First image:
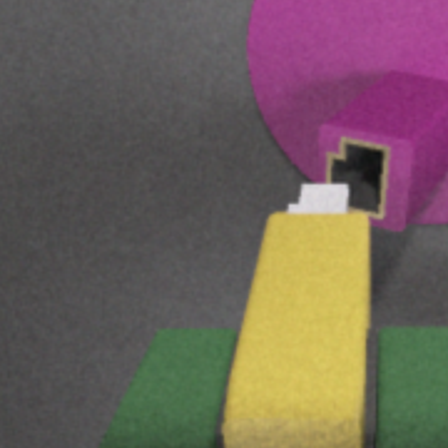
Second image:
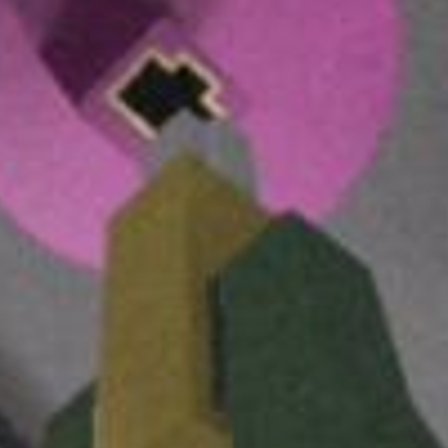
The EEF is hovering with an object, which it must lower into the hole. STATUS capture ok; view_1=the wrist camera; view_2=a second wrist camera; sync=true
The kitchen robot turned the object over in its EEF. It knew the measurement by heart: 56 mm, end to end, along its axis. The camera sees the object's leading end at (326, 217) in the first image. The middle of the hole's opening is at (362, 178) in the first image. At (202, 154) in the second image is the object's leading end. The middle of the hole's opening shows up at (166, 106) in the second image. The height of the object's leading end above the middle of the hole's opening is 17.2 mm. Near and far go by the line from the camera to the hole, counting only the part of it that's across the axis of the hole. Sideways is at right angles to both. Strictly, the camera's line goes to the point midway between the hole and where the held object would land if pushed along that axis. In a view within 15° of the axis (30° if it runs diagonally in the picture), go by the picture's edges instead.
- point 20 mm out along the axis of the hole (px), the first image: (313, 230)
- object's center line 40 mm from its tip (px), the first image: (307, 381)
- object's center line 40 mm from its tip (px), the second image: (208, 379)
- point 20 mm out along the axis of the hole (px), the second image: (207, 150)
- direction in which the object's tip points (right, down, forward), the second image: [-0.01, -0.68, 0.73]
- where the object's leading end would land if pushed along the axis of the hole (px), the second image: (167, 116)
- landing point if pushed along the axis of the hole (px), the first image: (367, 174)
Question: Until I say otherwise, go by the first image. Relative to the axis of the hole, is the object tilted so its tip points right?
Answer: no
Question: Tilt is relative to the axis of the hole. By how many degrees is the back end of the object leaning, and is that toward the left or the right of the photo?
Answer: 16°, toward the right.
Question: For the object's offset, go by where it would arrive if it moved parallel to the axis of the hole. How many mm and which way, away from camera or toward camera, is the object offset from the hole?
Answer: 1.3 mm toward the camera.
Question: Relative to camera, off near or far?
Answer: Near
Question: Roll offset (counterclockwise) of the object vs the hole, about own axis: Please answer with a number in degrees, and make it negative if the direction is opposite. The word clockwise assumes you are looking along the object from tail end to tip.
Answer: 5
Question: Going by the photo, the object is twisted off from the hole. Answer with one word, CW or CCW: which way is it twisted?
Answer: CCW
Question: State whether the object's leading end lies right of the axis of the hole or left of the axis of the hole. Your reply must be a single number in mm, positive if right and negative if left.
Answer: 0.1
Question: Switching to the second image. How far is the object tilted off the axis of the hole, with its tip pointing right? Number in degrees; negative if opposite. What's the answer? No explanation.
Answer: 13
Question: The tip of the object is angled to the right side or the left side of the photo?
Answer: It is angled to the right side.
